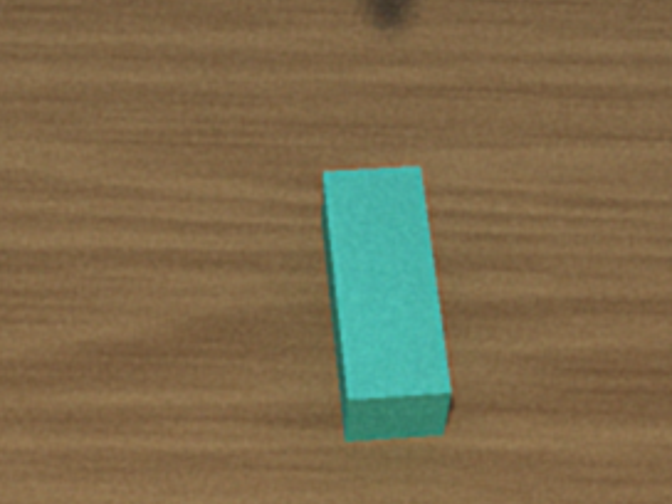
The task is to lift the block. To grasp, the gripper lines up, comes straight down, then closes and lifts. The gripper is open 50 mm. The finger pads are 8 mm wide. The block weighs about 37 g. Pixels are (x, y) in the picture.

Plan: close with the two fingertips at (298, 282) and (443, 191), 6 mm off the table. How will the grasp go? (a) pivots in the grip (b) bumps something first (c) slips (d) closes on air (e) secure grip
e
